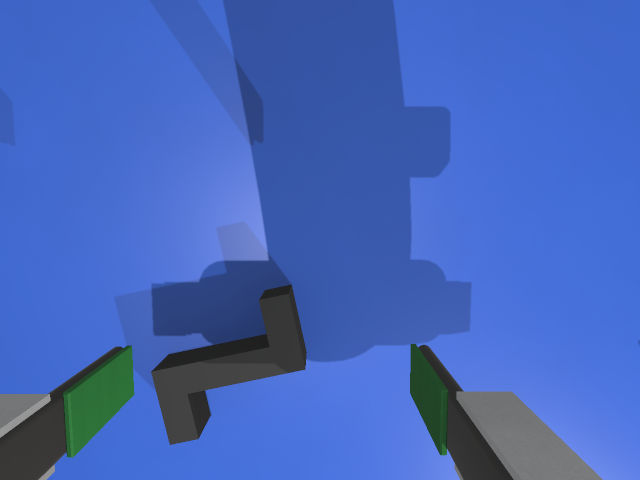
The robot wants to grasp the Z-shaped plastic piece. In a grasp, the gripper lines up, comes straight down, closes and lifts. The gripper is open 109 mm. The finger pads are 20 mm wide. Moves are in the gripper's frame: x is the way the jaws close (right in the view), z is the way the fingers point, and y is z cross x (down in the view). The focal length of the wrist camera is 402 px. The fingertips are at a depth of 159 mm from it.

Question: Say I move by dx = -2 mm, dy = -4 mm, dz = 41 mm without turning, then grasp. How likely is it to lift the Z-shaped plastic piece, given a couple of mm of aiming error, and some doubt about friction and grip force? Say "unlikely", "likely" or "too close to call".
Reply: unlikely

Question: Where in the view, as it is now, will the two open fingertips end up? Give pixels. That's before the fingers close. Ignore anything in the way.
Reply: [167, 328] and [387, 327]

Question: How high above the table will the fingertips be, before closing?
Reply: 27 mm
